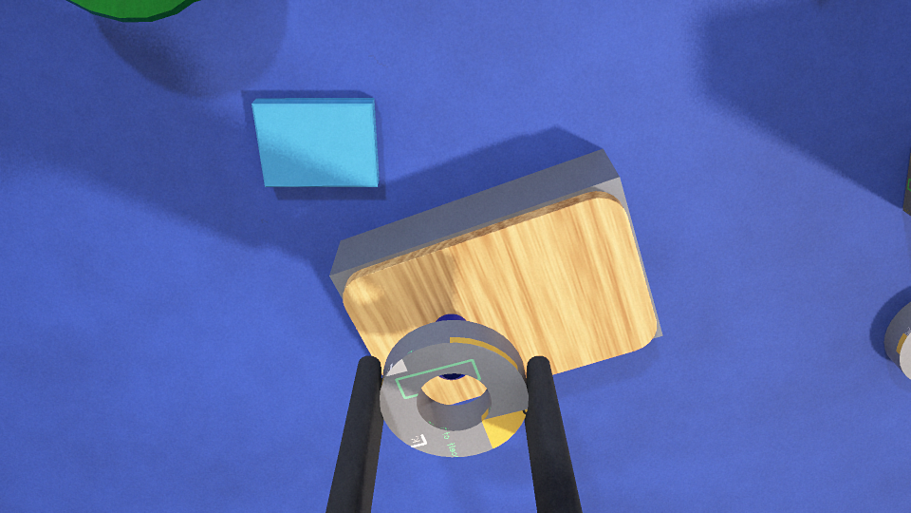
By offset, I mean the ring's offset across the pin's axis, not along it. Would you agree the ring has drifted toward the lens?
Yes
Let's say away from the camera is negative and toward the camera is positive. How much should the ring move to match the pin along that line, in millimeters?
-4 mm
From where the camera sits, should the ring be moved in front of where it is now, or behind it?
behind
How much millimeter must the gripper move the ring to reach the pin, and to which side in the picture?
1 mm to the left
